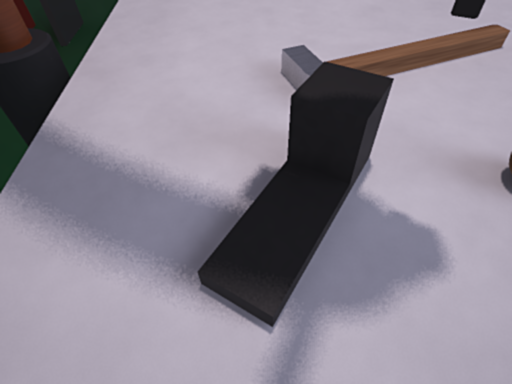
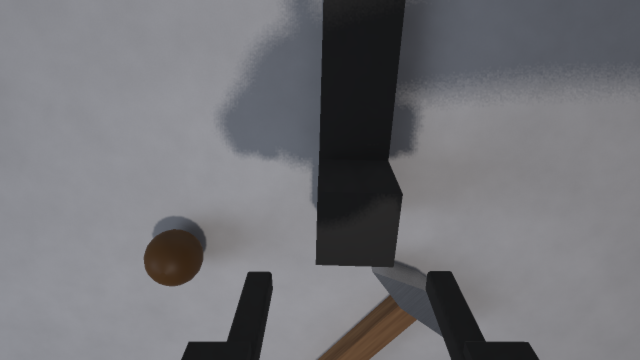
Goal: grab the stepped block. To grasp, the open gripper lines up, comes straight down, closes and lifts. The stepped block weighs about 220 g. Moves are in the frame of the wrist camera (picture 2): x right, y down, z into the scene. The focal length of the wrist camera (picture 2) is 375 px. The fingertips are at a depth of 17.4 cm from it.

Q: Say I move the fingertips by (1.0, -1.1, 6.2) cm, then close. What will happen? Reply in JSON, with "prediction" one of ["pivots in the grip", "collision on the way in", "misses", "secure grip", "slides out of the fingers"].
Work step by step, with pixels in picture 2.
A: Open fingertips: (301, 237) and (414, 236)
Their height above the table: 6.0 cm
Way in: clear.
The fingers overlap it by 0.8 cm from their tips.
Width at the pads: 4.8 cm
Once gripped, the pads press on it head-on.
Weight: about 220 g
Center of mass: (354, 167), 3.4 cm horizontally from the middle of where it's gripped
The pads can hold that.
Answer: {"prediction": "secure grip"}
